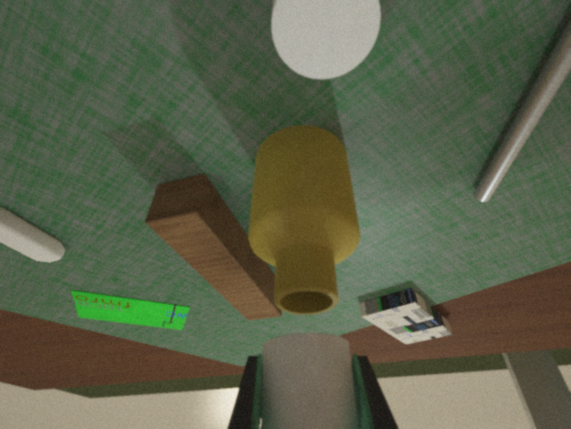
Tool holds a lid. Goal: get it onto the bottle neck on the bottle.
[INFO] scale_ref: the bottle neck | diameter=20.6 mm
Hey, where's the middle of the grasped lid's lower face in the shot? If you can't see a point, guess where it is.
(305, 345)
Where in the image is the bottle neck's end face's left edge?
(275, 303)
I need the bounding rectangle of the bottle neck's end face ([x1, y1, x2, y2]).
[275, 288, 337, 314]
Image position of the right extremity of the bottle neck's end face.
(337, 302)
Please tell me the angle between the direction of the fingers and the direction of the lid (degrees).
29°
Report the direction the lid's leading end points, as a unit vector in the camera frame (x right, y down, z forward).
[-0.02, -0.80, 0.60]
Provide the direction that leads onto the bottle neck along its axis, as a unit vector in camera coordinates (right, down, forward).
[0.00, -0.77, 0.64]
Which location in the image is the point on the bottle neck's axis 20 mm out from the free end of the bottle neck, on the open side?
(308, 370)
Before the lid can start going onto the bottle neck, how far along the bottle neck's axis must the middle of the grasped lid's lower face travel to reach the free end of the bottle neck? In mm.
11.5 mm
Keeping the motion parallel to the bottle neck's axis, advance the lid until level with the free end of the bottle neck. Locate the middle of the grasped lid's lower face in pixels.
(304, 309)
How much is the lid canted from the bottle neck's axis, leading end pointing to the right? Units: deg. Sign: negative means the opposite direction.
-1
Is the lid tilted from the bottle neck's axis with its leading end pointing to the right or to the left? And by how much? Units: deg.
left, 1°
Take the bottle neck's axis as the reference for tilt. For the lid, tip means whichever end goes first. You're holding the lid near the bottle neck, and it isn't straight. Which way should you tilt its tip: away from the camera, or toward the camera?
away
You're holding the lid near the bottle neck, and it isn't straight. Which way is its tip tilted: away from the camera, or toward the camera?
toward
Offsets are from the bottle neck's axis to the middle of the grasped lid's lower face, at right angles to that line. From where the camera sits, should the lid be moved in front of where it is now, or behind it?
in front
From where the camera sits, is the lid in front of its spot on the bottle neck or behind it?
behind
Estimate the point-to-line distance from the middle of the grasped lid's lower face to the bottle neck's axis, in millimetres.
5.2 mm
